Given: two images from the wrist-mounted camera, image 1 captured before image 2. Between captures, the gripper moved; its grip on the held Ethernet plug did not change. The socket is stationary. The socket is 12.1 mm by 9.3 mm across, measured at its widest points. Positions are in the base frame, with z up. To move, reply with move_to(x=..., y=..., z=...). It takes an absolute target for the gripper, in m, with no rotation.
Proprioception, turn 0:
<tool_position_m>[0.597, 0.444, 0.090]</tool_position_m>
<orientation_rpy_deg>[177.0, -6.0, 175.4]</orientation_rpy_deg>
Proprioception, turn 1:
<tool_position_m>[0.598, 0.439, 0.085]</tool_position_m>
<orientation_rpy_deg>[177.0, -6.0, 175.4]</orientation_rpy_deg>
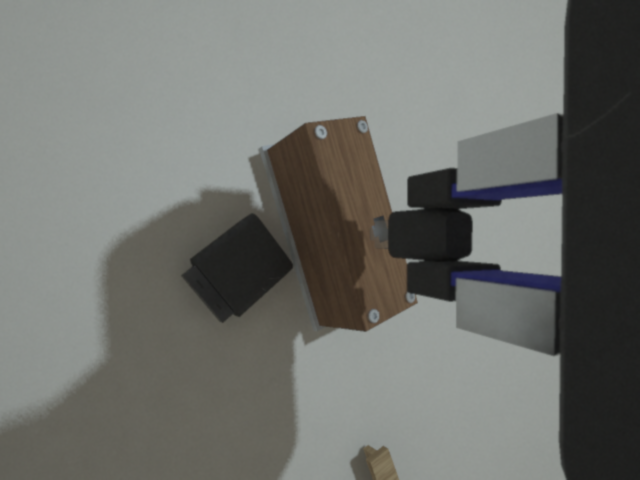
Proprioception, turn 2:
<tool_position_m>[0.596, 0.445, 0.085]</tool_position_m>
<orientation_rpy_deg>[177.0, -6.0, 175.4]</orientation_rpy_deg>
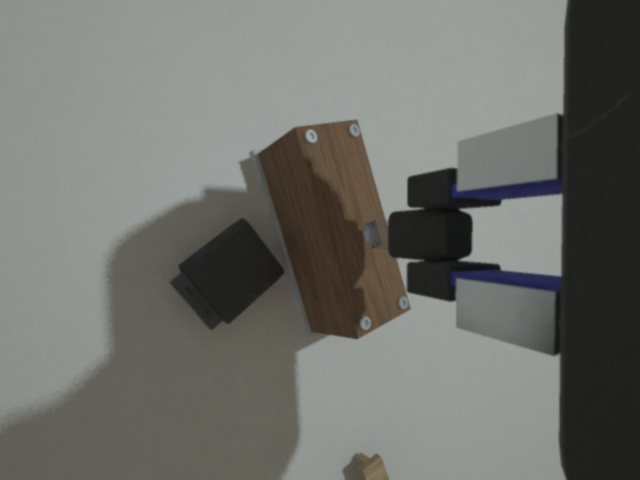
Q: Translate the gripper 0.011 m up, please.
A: move_to(x=0.596, y=0.445, z=0.096)
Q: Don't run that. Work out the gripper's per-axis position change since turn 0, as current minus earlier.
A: [-0.001, 0.001, -0.005]
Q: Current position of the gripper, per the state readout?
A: [0.596, 0.445, 0.085]
